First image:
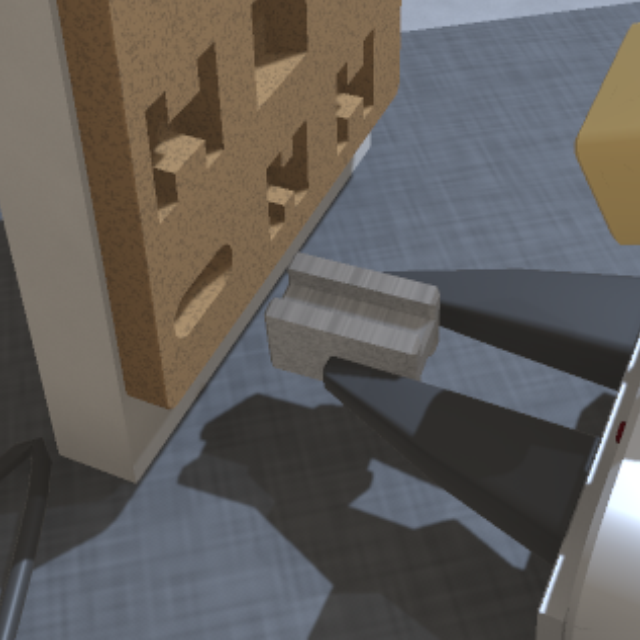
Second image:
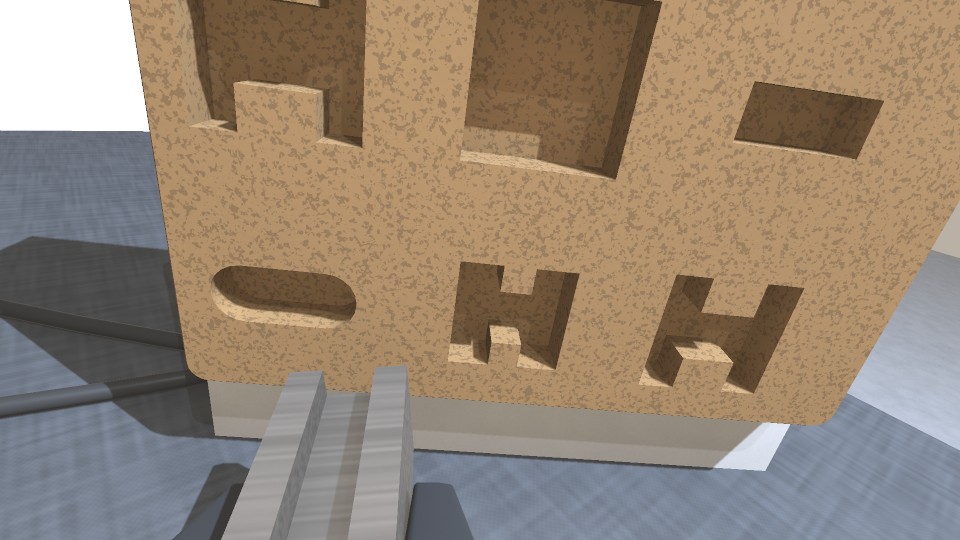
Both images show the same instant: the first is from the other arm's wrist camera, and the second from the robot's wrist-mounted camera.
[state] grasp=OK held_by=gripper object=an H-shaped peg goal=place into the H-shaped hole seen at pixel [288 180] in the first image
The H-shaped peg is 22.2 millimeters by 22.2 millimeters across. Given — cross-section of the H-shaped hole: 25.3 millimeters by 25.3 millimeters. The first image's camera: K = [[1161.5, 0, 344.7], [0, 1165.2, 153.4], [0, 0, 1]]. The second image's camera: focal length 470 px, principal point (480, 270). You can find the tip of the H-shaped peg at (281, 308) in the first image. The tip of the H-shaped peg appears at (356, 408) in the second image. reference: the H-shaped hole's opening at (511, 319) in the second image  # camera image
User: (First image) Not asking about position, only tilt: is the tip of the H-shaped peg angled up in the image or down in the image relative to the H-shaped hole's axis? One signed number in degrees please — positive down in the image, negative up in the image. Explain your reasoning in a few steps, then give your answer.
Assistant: Tip at (281, 308)
30 mm back along its center line: (388, 336)
If it were straight, that would be at (386, 340)
The difference has a component of 3.7 px up in the image
At about 3.91 px/mm, that's 3.7 / 3.91 = 0.9 mm
Its back end leans asin(0.9 / 30) = 2° that way, so its tip points down in the image
Final answer: 2
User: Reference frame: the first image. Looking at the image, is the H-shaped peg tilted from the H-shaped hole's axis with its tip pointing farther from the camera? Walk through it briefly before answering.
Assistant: If it were straight, the H-shaped peg would be seen about 70° from end-on
It's seen about 73° from end-on
Its back end leans 73 - 70 = 3° farther from the camera, so its tip points closer to the camera
Final answer: No
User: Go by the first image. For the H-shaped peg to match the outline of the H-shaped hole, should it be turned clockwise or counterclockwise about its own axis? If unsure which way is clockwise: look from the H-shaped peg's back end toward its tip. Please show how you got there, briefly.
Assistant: Across its tip, its midline runs from (267, 337) to (295, 281)
Matched to the H-shaped hole, that would run from (266, 333) to (295, 284)
So it's rolled about 8° counterclockwise
Final answer: Clockwise
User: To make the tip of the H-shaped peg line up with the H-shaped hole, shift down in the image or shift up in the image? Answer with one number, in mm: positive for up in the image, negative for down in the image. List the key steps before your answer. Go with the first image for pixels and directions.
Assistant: Tip at (281, 308), H-shaped hole at (288, 180)
Gap along the axis ≈ 12.0 mm
Pushed straight in, it lands at (241, 296)
Its miss has a component of 124.7 px down in the image
Scale that way ≈ 3.66 px/mm
Offset = 124.7 / 3.66 = 34.1 mm
Final answer: 34.1
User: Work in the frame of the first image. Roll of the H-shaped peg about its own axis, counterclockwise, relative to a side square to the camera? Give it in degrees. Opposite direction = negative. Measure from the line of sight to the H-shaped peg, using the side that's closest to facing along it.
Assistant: -35
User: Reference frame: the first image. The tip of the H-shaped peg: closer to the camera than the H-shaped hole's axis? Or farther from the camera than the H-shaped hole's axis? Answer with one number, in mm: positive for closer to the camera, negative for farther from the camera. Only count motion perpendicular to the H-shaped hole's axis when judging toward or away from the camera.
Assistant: 9.9
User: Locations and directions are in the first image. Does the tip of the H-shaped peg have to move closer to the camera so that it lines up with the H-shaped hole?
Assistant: No
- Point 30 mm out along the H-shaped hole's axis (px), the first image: (387, 206)
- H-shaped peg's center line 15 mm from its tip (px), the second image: (345, 467)
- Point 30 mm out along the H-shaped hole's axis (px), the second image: (530, 415)
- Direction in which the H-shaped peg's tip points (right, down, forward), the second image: [-0.10, -0.44, 0.89]
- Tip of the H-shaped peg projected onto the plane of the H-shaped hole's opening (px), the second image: (366, 371)
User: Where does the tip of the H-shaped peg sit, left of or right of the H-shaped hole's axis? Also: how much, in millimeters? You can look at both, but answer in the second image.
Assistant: 31.6 mm left
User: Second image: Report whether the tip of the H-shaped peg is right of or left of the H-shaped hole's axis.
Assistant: Left
